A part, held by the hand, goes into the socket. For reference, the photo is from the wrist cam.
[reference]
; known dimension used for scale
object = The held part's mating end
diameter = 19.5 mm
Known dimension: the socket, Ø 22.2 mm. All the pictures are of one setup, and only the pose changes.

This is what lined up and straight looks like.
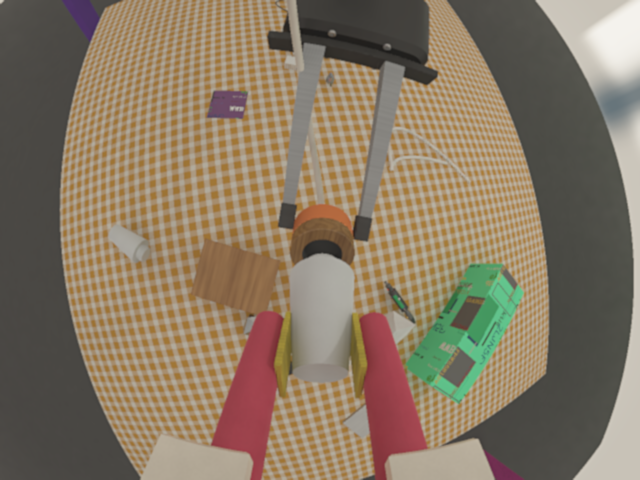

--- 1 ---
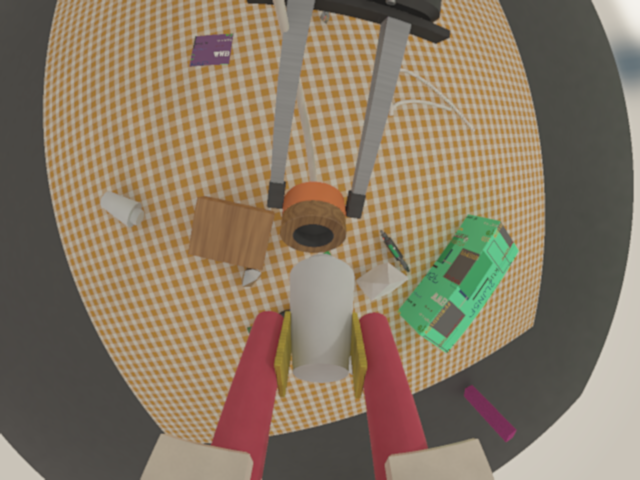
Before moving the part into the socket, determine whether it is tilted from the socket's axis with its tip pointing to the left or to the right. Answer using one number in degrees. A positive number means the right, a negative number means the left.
1

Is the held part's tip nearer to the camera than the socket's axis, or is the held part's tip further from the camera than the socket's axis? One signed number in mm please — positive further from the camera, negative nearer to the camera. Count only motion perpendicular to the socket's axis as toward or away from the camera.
5.0

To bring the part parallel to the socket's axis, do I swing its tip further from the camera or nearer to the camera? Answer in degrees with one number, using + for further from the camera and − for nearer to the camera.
-17

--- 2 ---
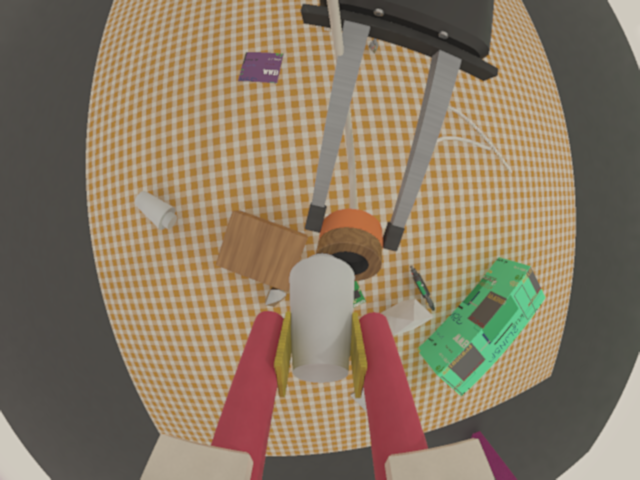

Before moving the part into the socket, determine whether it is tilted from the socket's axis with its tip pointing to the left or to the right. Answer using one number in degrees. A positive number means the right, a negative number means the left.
-8

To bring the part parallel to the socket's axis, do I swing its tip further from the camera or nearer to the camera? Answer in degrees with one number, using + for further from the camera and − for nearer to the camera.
-11

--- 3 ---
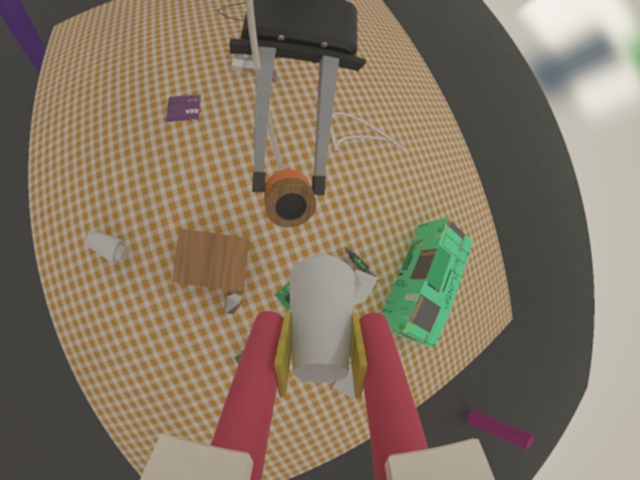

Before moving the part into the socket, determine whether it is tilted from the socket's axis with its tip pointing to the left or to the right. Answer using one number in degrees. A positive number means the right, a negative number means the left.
13

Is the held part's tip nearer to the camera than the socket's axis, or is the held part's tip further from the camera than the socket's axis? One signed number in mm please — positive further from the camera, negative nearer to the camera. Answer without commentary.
1.7

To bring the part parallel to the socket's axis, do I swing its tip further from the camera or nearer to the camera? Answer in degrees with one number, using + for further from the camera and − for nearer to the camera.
-3
